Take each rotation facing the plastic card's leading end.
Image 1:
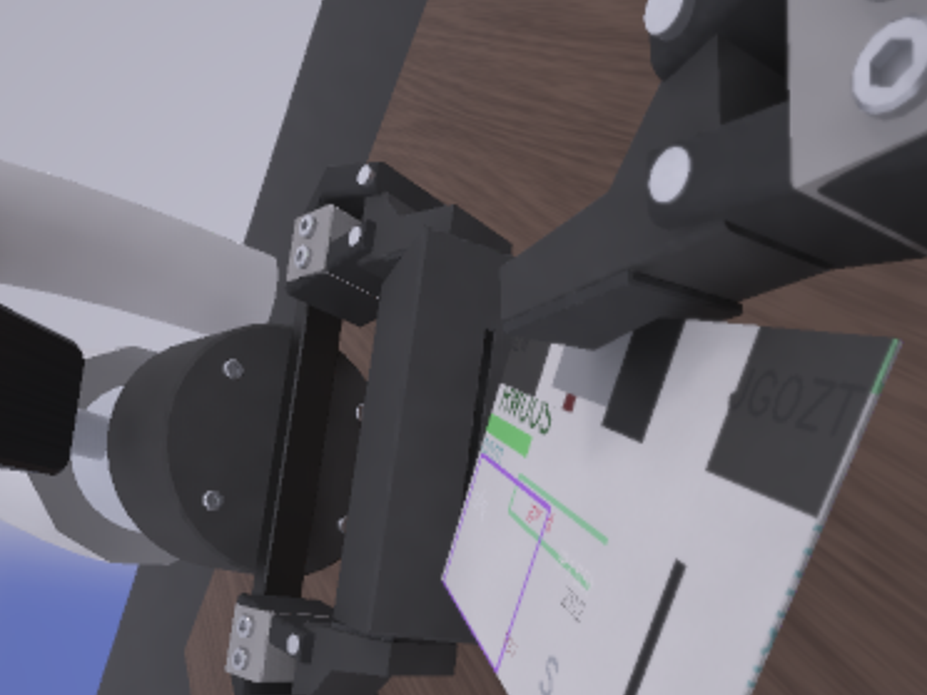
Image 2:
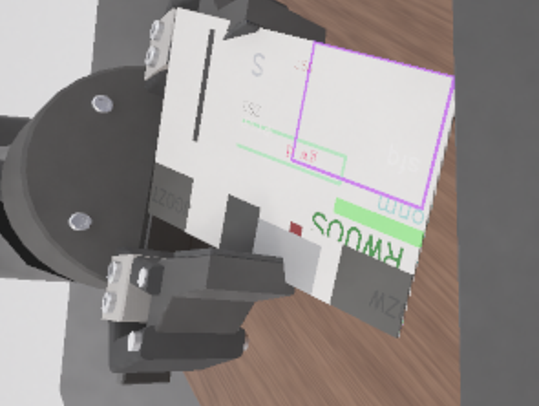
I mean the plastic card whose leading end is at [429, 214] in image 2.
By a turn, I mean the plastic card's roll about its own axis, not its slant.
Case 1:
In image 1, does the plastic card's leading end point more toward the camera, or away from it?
Away
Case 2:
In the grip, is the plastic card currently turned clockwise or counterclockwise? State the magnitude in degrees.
Counterclockwise, 14°
